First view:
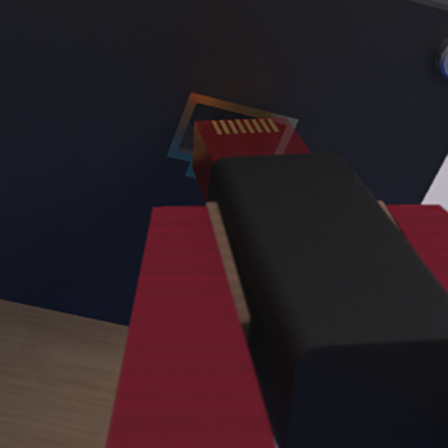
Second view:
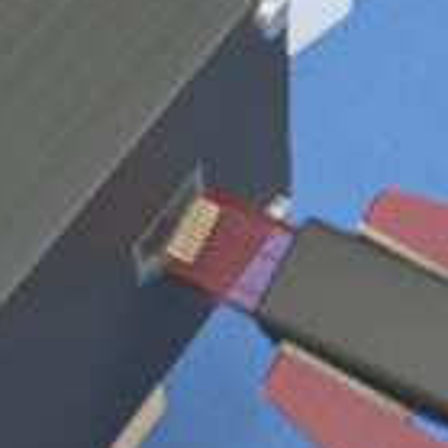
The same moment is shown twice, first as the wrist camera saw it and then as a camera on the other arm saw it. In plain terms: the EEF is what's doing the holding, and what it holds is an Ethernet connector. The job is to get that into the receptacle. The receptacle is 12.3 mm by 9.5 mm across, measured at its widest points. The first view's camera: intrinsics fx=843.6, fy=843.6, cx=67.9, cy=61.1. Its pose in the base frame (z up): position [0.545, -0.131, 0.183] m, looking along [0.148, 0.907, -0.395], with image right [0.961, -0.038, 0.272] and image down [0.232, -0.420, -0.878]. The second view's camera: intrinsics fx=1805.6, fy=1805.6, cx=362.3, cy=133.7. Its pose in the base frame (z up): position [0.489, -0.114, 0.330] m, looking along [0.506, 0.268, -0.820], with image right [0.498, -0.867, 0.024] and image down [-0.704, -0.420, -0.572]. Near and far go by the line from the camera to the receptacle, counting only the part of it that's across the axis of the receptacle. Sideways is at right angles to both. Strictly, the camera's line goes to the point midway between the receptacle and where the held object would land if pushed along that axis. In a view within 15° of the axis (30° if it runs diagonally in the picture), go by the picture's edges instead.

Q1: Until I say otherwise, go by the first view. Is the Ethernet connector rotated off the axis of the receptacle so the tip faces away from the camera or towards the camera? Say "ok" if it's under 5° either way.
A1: ok
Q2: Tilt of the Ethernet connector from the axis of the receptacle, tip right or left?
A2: left
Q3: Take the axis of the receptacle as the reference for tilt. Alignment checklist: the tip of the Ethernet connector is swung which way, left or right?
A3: left
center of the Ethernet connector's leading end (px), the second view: (185, 231)
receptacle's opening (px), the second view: (169, 226)
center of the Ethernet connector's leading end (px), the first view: (238, 141)
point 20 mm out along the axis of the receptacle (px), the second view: (304, 300)
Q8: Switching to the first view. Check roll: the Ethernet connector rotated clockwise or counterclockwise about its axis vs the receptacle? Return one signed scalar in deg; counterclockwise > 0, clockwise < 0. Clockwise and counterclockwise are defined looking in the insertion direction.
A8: 16
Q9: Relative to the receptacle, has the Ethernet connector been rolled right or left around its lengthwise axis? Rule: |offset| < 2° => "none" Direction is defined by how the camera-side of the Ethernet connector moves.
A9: left
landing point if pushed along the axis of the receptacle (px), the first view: (234, 132)
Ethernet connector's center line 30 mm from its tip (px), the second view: (396, 330)
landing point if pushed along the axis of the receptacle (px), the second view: (169, 222)
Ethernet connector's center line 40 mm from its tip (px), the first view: (361, 367)
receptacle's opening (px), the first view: (232, 137)
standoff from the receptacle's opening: 2.4 mm
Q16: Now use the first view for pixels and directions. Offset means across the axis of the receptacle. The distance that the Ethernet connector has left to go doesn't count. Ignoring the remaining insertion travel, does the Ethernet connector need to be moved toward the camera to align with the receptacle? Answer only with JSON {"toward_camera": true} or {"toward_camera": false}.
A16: {"toward_camera": false}
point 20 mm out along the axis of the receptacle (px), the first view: (267, 230)
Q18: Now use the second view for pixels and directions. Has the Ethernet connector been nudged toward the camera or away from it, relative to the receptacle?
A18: Toward it
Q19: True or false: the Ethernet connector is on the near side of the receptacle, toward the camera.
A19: True
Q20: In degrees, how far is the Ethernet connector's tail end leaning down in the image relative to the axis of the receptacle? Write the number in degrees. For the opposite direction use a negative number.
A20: -3
